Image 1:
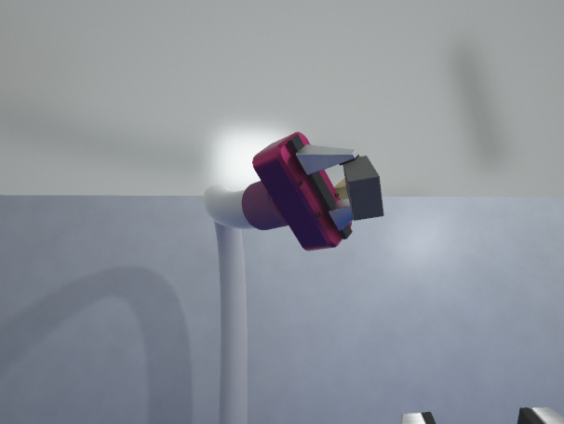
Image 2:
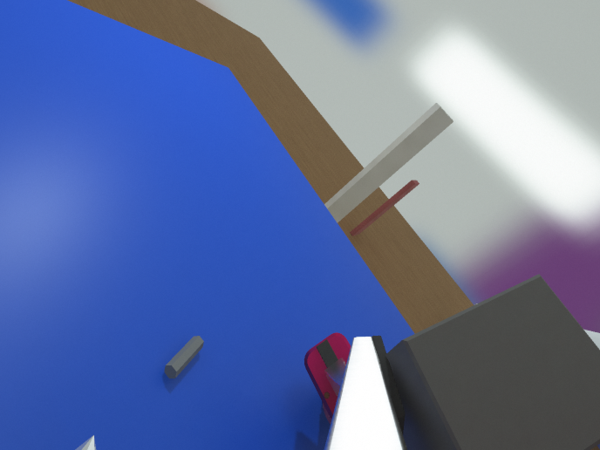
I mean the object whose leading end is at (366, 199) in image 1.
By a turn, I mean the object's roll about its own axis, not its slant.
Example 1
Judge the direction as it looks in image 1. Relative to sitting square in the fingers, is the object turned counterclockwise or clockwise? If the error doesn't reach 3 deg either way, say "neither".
clockwise

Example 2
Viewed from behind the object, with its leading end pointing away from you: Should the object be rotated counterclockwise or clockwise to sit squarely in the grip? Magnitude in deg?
clockwise, 19 deg
